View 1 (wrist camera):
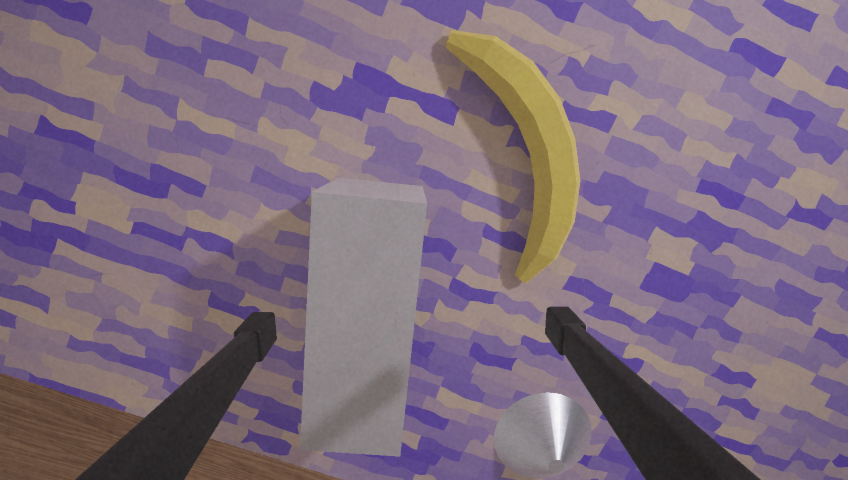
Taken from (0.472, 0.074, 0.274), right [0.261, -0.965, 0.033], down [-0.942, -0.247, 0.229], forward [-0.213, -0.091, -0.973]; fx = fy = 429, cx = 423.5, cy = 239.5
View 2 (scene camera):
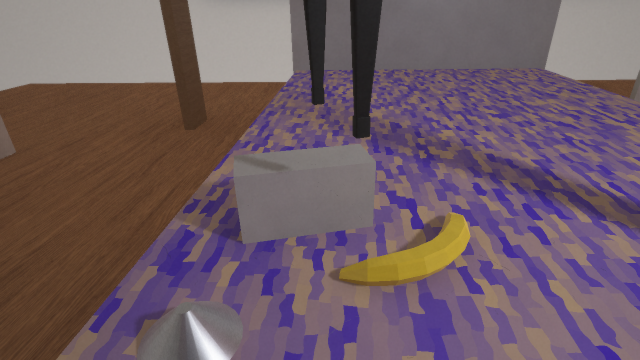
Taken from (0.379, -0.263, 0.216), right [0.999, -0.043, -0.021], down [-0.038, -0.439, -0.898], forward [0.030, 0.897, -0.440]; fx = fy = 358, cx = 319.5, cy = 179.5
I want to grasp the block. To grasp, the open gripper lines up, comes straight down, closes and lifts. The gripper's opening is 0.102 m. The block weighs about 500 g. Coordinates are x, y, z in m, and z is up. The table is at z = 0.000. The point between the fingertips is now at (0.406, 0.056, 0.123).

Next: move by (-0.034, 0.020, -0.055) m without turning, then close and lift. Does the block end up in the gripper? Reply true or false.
true

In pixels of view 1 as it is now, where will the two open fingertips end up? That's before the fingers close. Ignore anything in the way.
(257, 330) and (455, 326)
